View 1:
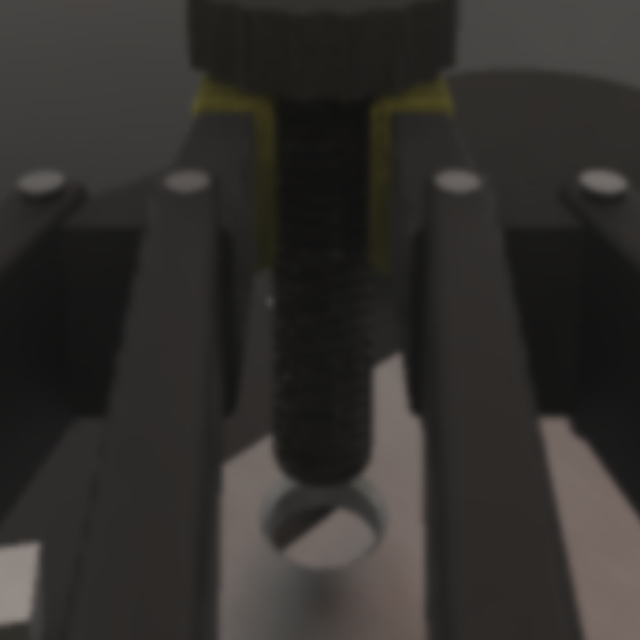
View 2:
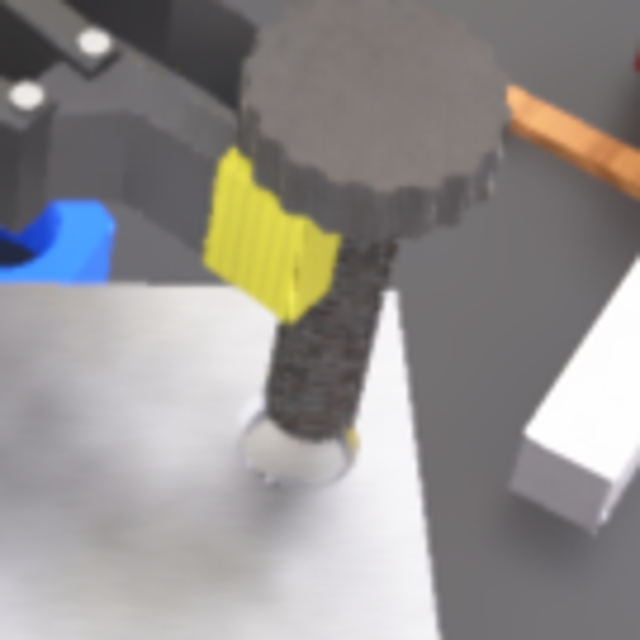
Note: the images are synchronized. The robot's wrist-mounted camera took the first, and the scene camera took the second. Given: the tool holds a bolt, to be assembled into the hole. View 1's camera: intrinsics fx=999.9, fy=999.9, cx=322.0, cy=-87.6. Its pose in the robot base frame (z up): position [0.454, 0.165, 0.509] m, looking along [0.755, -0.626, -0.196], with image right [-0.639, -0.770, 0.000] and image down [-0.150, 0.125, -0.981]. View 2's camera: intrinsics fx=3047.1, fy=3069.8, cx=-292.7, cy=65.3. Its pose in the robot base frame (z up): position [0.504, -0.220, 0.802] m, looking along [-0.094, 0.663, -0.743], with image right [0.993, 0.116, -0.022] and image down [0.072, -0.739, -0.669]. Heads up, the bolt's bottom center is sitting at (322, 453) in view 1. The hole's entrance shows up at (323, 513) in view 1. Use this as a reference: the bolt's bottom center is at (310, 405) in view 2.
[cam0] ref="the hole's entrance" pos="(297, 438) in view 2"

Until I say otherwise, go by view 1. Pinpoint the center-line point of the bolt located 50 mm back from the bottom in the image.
(322, 152)

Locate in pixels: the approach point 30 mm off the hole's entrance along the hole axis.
(323, 341)

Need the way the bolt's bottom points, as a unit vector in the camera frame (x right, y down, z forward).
[0.00, 0.98, 0.20]

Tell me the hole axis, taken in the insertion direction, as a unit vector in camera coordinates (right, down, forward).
[0.00, 0.98, 0.20]

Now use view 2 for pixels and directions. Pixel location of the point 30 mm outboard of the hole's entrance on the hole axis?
(320, 327)

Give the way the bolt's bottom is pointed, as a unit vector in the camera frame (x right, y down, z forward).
[0.02, 0.67, 0.74]

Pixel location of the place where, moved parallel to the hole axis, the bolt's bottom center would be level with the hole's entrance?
(302, 441)

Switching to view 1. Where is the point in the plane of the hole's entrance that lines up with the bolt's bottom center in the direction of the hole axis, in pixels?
(322, 508)

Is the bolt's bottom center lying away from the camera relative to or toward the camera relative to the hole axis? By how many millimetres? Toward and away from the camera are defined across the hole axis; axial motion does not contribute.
away, 1.0 mm

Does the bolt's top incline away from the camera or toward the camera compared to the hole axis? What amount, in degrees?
0°
